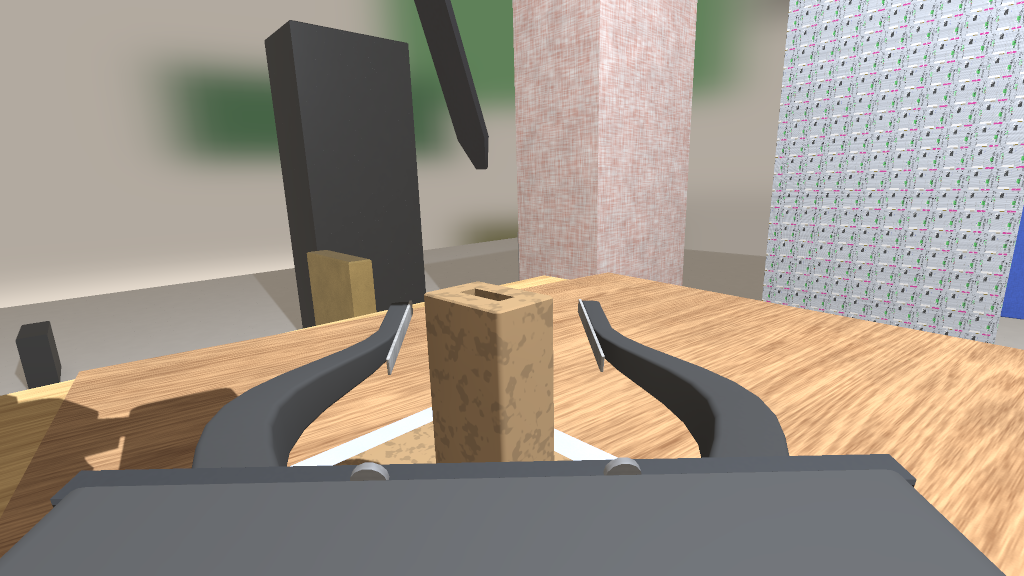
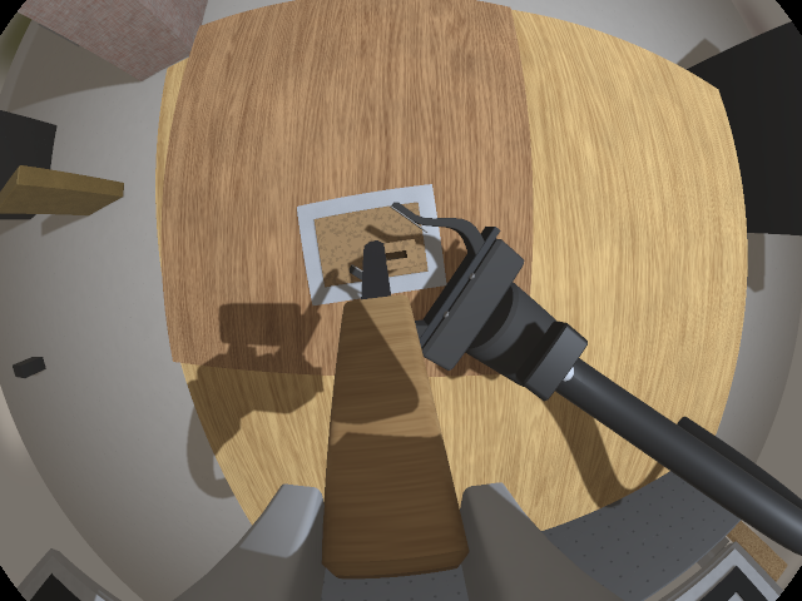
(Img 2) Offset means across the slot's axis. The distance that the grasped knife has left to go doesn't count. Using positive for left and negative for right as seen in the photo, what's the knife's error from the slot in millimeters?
+13 mm
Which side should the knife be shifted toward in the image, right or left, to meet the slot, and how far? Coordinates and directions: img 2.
Right, 13 mm
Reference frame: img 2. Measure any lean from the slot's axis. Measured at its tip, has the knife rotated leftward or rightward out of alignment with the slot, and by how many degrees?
Leftward, 4°
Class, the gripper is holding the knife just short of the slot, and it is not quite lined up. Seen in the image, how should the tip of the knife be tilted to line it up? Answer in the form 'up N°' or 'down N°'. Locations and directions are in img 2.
down 20°
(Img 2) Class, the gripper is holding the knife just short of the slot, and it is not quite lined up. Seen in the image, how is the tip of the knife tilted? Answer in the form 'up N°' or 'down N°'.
up 20°
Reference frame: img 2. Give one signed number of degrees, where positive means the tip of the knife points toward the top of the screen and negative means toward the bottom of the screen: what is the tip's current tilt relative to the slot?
20
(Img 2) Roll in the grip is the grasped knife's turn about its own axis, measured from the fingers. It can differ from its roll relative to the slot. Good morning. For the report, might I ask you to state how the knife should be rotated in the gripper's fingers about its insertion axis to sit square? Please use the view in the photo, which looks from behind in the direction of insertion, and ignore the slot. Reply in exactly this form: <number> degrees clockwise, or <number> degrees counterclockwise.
6 degrees clockwise
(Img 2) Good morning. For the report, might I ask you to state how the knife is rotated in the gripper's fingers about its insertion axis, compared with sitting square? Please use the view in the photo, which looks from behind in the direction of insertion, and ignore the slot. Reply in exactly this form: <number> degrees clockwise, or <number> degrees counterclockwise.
6 degrees counterclockwise
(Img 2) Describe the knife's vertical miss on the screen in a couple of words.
Too far up
